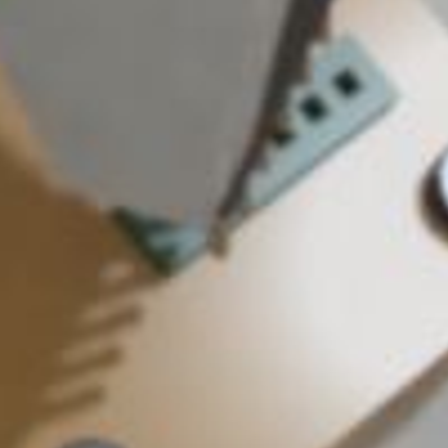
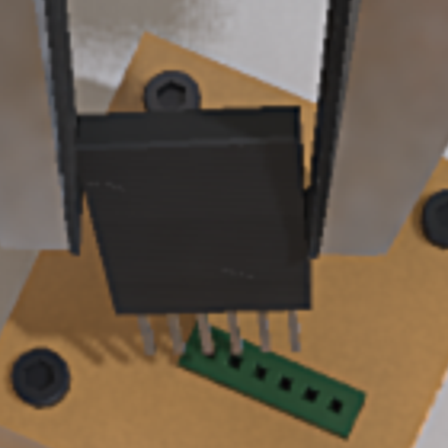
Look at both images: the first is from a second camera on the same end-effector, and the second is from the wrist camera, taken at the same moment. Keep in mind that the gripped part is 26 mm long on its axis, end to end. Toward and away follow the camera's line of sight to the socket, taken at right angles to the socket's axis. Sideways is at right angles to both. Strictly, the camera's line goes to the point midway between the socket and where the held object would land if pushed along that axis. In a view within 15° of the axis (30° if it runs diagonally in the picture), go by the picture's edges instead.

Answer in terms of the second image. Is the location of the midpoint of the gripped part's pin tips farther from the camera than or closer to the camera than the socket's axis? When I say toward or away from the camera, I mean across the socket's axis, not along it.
Farther

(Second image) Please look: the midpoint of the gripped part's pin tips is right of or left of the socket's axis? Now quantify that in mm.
Left, 4.2 mm

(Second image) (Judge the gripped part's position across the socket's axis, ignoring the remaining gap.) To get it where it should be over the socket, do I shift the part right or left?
right

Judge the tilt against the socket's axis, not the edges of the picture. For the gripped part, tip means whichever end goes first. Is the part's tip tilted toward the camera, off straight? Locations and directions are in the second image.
Yes.

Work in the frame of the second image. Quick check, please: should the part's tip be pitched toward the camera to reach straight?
No

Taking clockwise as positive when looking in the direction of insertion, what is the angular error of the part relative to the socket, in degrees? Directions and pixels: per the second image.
-23°

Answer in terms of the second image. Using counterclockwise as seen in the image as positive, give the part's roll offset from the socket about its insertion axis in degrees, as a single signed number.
23

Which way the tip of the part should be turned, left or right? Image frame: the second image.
It should be turned to the left.

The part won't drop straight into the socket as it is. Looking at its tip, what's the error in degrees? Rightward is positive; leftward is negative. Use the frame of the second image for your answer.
+2°
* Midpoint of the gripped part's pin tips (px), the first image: (272, 144)
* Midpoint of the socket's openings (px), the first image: (262, 146)
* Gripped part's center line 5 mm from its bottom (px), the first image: (266, 88)
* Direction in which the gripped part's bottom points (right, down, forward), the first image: [0.04, 0.31, 0.95]
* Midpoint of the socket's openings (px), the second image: (272, 377)
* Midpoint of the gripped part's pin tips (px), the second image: (222, 349)
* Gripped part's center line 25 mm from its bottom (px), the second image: (187, 134)
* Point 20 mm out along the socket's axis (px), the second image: (269, 307)
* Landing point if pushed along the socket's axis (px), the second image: (226, 374)
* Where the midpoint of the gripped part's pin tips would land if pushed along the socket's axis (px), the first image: (227, 209)
